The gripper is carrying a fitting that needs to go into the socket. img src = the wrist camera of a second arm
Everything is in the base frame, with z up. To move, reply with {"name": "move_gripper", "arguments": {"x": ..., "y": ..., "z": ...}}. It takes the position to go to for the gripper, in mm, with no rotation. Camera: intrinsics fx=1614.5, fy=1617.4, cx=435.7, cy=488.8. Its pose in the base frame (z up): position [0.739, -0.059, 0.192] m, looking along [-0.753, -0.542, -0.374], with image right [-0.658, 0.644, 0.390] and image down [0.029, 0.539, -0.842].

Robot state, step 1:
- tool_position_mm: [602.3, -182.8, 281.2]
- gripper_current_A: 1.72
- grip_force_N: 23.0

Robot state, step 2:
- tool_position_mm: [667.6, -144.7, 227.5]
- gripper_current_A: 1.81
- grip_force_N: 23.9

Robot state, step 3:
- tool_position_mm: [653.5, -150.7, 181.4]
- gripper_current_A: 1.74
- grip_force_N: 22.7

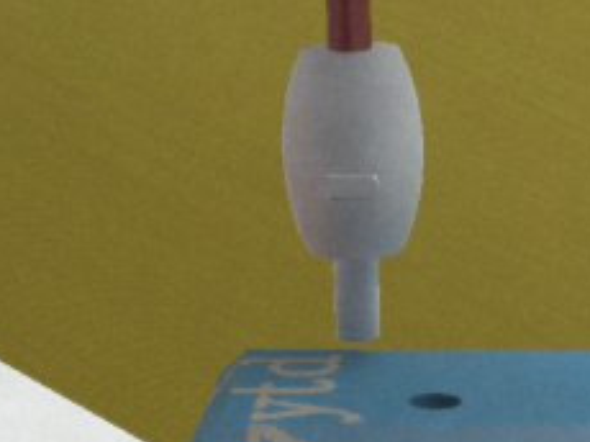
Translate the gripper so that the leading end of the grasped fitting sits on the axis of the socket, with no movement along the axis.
{"name": "move_gripper", "arguments": {"x": 658.2, "y": -138.2, "z": 184.5}}
